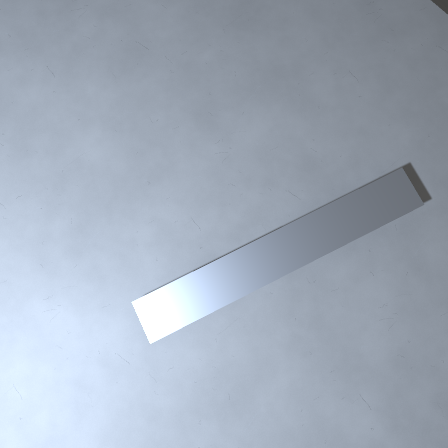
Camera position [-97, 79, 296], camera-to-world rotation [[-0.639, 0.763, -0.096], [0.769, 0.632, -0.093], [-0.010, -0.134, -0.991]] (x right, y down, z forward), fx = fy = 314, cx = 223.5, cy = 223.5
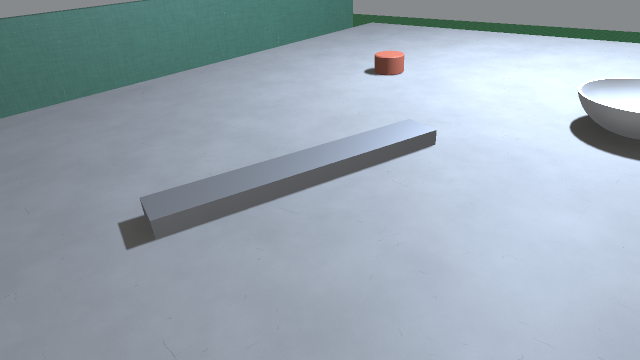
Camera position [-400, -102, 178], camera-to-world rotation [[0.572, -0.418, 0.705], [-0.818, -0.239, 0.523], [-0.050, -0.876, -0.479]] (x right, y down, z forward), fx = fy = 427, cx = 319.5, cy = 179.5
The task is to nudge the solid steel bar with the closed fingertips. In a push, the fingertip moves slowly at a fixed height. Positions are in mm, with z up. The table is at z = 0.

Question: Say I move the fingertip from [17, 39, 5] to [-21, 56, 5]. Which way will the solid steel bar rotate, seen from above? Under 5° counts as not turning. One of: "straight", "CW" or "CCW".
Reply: straight
